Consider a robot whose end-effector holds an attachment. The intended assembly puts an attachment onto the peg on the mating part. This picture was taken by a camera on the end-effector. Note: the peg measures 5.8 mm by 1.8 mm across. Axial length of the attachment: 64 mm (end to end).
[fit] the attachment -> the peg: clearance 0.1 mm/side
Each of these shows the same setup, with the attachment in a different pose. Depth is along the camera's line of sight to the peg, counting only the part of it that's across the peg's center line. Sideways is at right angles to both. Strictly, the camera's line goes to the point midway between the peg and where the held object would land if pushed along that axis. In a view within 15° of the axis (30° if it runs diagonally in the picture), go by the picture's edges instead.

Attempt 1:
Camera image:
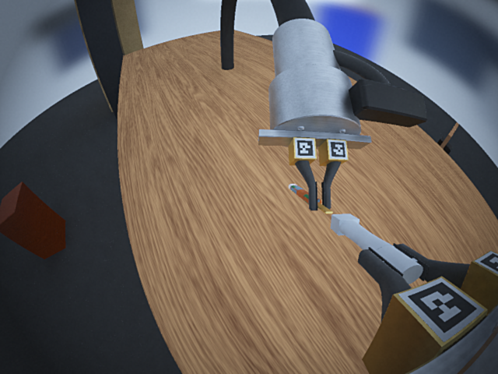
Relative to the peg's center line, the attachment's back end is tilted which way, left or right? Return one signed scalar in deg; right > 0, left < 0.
0

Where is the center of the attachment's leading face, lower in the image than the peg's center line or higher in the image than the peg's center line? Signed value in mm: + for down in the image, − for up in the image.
0.0

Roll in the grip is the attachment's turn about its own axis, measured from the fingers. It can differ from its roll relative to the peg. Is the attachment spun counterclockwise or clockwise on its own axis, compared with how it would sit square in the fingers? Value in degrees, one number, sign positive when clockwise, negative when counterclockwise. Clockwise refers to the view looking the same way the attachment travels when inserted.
0
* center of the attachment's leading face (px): (340, 221)
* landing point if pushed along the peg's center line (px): (329, 212)

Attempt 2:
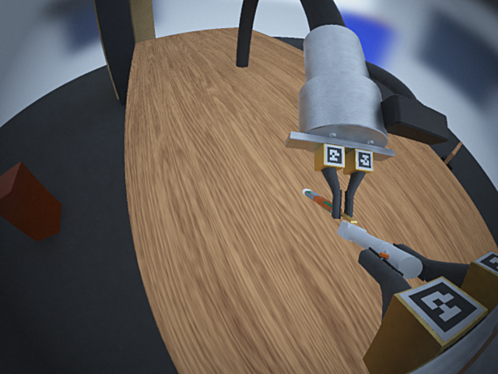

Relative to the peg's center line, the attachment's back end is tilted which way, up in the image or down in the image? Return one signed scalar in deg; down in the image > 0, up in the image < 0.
-3

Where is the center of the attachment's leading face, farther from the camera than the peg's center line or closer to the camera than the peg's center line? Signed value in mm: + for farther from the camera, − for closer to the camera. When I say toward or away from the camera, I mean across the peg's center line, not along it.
-9.9

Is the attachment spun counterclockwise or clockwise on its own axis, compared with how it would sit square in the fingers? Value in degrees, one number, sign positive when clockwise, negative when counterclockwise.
22
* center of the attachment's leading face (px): (347, 230)
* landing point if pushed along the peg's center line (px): (339, 223)
